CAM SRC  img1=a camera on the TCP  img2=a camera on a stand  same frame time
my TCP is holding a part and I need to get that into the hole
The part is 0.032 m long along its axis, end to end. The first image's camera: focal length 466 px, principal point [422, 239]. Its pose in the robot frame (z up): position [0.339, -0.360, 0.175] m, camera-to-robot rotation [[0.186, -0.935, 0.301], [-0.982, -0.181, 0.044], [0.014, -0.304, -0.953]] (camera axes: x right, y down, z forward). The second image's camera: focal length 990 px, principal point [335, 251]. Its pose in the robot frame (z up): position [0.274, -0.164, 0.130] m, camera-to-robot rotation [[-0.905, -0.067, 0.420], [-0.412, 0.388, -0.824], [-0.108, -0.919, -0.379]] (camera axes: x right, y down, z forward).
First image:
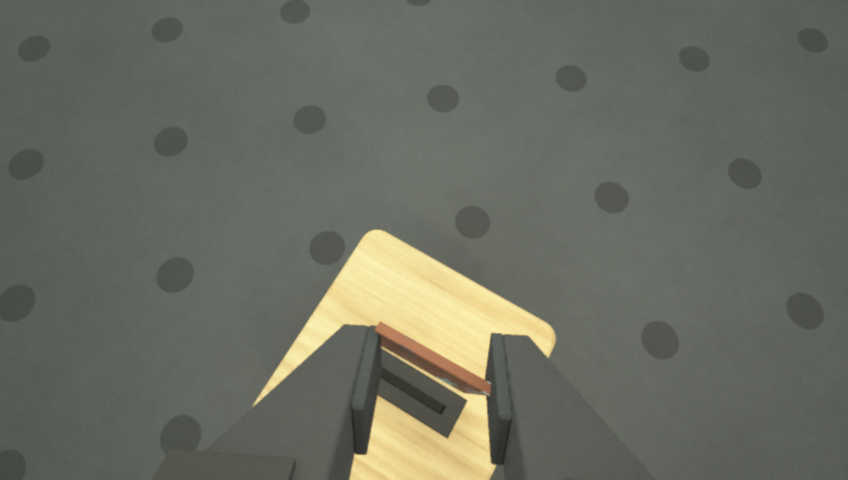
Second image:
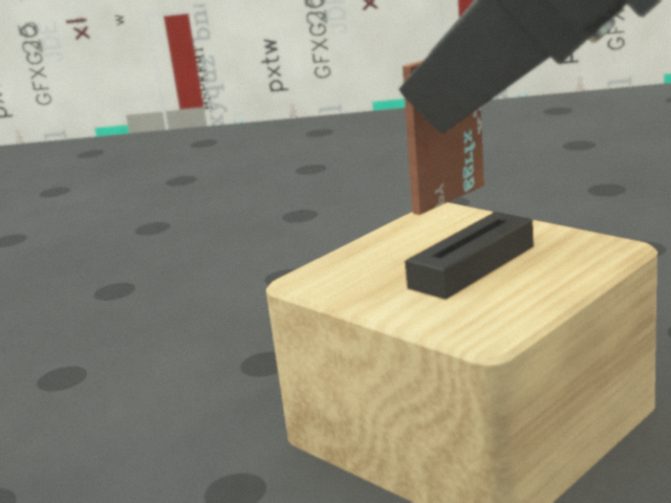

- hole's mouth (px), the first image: [403, 385]
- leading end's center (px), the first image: [423, 365]
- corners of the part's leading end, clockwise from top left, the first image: [383, 337], [467, 385], [463, 393], [378, 345]
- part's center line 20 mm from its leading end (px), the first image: [429, 361]
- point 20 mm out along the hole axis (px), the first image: [400, 385]
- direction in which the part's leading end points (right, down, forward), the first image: [-0.06, 0.30, 0.95]
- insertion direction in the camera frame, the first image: [-0.01, 0.30, 0.95]
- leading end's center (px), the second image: [449, 199]
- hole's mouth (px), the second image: [470, 238]
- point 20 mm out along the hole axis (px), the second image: [465, 150]
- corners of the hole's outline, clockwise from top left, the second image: [431, 256], [498, 219], [507, 220], [440, 258]
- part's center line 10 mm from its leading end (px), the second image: [447, 156]
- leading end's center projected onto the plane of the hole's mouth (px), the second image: [451, 229]
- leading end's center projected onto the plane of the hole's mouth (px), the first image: [422, 366]
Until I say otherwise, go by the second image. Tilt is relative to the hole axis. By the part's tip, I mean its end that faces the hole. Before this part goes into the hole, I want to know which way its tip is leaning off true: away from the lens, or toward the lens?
Toward the lens
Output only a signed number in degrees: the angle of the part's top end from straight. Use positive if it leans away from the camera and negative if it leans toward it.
3
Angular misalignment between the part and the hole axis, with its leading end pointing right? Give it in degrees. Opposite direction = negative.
-1
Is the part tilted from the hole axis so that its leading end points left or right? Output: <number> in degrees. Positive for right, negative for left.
-1
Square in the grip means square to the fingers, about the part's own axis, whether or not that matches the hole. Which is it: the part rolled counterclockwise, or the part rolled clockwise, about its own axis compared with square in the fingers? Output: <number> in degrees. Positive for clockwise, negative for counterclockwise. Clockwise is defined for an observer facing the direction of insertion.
+25
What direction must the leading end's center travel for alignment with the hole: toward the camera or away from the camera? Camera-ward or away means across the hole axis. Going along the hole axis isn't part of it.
toward
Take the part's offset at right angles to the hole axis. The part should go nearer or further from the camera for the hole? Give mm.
Nearer, 5.7 mm.
